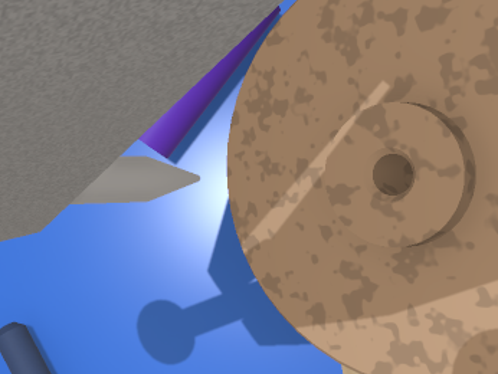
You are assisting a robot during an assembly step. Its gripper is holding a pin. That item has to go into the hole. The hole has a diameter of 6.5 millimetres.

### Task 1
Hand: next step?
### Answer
Shift the pin 1.1 mm toward the camera. Then slide it straight in.
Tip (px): (198, 178)
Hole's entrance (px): (388, 174)
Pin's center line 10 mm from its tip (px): (137, 179)
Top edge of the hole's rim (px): (387, 153)
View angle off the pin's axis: 47.4°
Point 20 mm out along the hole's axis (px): (295, 176)
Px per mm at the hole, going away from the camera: 6.2
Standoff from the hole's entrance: 37.0 mm
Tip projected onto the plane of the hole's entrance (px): (381, 175)
